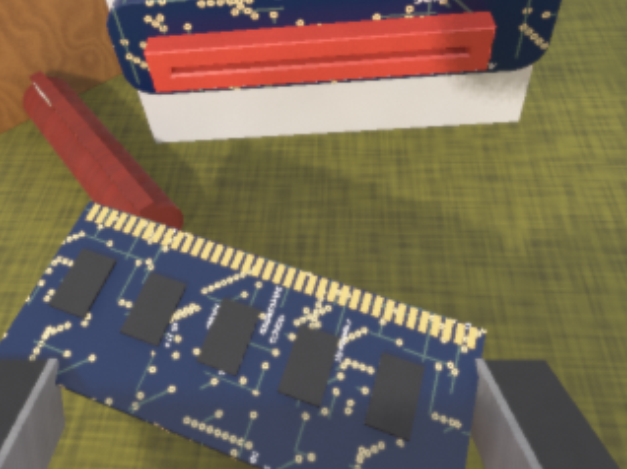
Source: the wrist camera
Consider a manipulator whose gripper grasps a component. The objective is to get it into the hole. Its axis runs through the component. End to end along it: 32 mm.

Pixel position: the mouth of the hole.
[316, 62]

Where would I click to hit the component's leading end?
[272, 261]

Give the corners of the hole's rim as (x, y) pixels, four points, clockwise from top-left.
[175, 69], [463, 48], [462, 55], [176, 75]

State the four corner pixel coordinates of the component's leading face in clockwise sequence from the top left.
[97, 202], [476, 326], [473, 329], [99, 207]

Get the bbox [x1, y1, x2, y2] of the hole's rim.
[175, 48, 463, 75]

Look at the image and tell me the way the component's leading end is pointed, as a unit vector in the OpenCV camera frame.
[0.34, -0.75, 0.56]

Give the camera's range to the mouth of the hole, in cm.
15.7 cm

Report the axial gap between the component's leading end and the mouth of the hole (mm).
62 mm

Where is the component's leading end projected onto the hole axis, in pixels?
[326, 271]

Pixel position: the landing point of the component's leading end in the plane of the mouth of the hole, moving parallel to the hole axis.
[277, 52]

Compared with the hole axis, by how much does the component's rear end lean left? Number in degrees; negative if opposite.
19

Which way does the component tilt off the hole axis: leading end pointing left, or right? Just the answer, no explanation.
Right

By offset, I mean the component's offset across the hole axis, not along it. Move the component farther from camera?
Yes

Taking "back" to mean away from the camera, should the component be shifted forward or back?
back

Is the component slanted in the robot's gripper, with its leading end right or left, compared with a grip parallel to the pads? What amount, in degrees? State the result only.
Right, 20°

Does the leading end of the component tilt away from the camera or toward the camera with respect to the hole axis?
Toward

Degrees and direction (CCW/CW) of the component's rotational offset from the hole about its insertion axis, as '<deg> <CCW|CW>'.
6 CW

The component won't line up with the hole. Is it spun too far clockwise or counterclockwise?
It's spun 6° too far clockwise.

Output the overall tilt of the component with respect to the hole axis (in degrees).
20°
